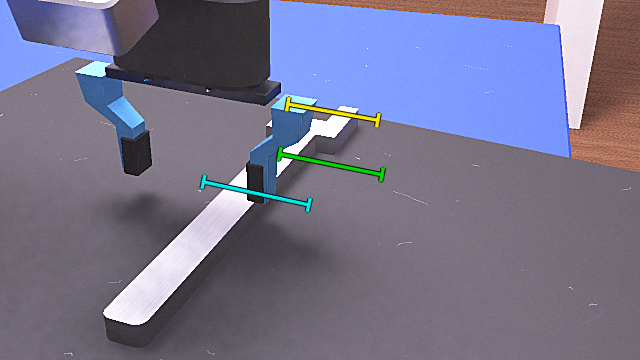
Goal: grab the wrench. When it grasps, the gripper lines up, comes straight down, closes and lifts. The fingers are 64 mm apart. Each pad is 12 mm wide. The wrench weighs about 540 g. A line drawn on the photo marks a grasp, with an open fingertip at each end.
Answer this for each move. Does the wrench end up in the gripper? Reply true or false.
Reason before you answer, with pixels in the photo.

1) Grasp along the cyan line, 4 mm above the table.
Open fingertips: (203, 181) and (308, 204)
Way in: clear.
The fingers overlap it by 8 mm from their tips.
Width at the pads: 20 mm
Once gripped, the pads press on it head-on.
Weight: about 540 g
Center of mass: (256, 187), 3 mm horizontally from the middle of where it's gripped
The pads can hold that.
Answer: true
